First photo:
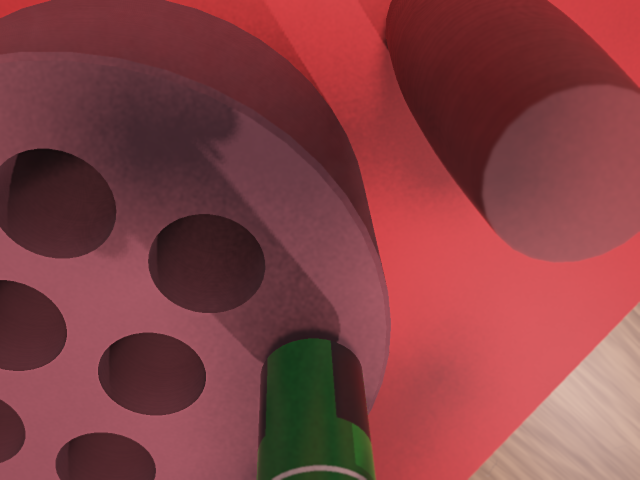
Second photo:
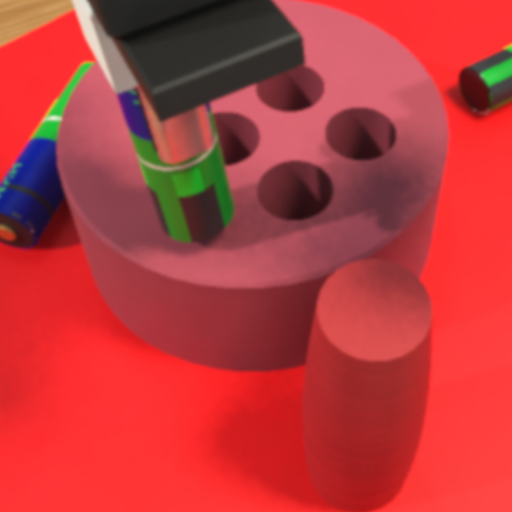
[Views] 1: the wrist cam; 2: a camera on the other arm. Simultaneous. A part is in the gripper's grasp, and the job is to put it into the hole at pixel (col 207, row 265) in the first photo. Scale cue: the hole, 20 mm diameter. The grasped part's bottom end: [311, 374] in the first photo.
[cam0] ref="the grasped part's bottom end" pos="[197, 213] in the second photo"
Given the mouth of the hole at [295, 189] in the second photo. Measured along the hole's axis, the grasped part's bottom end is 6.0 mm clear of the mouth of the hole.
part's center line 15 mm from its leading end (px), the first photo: [314, 441]
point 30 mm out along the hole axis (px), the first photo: [186, 381]
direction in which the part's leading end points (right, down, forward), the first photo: [-0.05, -0.57, 0.82]
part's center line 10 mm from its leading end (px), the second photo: [189, 187]
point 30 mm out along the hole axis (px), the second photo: [293, 111]
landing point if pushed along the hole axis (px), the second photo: [199, 227]
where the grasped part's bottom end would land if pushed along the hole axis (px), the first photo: [310, 353]
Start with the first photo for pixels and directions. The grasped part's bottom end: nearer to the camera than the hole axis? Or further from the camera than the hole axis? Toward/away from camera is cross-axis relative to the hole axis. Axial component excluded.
further
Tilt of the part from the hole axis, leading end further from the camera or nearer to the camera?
nearer
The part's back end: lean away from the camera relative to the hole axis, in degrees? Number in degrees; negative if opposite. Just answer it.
5
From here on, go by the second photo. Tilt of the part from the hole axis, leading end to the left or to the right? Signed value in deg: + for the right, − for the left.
5
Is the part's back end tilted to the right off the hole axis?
no
